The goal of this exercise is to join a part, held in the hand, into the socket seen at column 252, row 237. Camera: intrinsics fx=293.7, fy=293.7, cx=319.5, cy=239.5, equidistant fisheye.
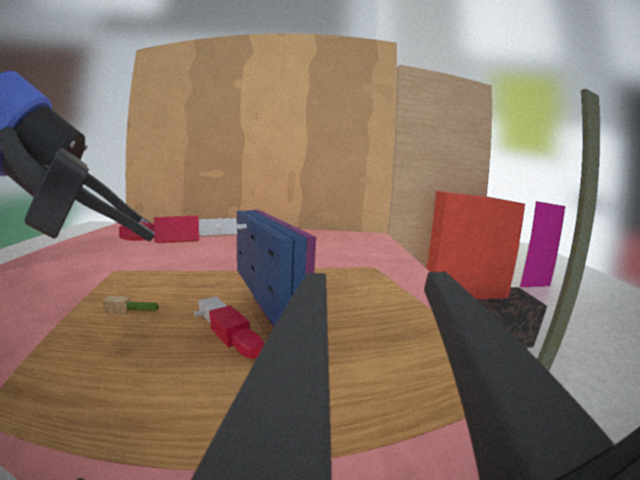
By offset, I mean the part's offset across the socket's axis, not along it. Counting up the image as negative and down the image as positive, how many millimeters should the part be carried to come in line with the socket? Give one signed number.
+8.8 mm
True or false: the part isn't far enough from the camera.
False
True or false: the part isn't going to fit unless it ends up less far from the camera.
True
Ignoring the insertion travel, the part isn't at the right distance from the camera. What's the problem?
It's too far from the camera.
